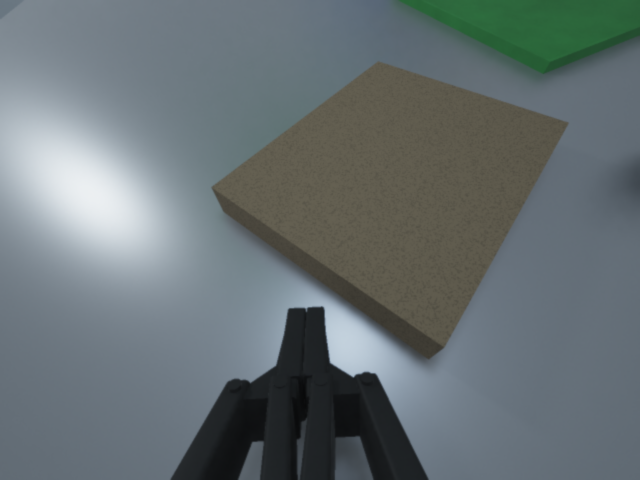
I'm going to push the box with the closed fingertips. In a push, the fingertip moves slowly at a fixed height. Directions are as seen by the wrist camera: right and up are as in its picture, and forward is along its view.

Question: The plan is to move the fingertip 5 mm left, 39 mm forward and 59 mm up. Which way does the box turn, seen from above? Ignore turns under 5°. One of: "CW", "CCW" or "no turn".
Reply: CW

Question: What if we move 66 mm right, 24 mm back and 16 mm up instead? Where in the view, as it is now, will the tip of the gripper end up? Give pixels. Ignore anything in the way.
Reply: [467, 304]

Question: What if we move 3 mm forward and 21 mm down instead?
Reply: [308, 366]

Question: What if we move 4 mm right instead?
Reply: [314, 326]

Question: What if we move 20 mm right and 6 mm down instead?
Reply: [349, 338]

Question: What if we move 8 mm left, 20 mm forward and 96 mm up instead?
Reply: [295, 142]

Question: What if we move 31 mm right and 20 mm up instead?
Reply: [370, 285]
